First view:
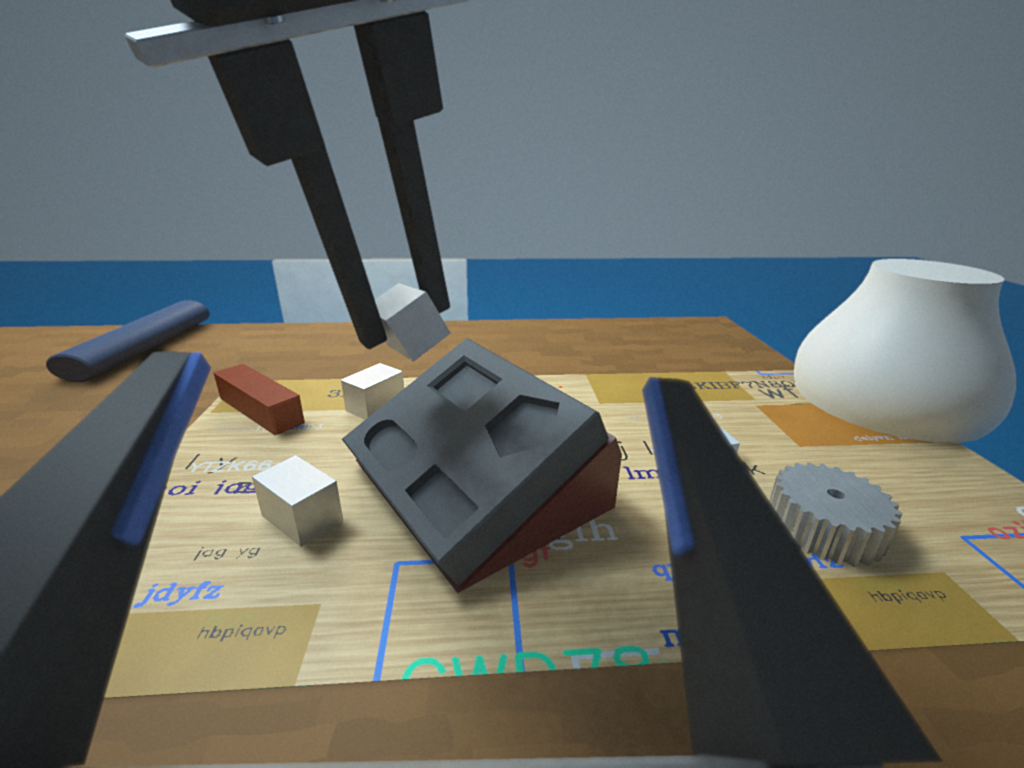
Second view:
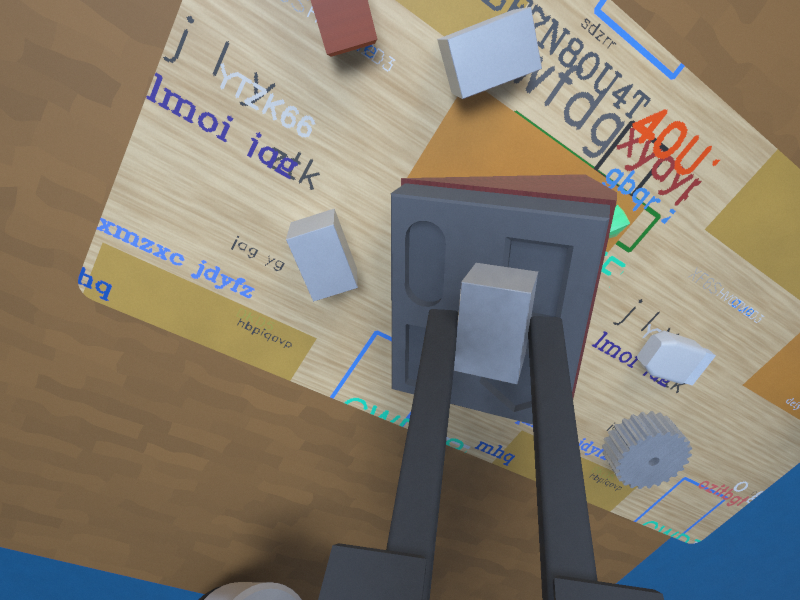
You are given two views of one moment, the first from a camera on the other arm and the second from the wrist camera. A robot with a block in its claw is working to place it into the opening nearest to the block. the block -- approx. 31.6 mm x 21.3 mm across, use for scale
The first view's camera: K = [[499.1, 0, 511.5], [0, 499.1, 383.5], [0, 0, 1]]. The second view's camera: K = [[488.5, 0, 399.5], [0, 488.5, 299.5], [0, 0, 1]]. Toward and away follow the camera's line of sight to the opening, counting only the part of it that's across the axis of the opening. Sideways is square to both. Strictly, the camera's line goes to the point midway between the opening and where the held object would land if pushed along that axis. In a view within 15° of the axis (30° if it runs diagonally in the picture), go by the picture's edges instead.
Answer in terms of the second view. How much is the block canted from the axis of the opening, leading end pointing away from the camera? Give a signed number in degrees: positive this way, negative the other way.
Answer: 7

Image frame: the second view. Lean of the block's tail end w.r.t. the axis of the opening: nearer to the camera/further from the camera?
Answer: Nearer

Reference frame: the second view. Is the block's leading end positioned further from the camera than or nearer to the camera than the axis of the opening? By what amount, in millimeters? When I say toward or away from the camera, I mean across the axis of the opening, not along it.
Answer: 2.1 mm nearer

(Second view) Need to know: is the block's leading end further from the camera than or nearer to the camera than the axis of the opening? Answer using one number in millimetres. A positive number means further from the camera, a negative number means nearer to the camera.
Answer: -2.1

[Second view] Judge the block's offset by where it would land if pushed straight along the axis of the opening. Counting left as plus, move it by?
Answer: -7.5 mm

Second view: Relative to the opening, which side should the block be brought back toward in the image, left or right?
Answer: Right
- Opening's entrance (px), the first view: (463, 382)
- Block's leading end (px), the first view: (418, 340)
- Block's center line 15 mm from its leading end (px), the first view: (401, 313)
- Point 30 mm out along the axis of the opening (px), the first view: (436, 338)
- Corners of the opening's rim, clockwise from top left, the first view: (431, 384), (463, 358), (497, 380), (463, 409)
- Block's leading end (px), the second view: (501, 309)
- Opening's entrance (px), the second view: (532, 283)
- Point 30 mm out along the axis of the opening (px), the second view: (520, 317)
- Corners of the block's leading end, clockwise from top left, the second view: (476, 262), (538, 271), (525, 354), (467, 343)
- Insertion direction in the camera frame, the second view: [0.36, -0.44, 0.82]
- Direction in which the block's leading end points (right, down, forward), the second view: [0.34, -0.34, 0.88]
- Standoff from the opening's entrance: 33.1 mm
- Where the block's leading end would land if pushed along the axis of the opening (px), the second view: (516, 272)
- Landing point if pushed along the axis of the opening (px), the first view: (449, 388)
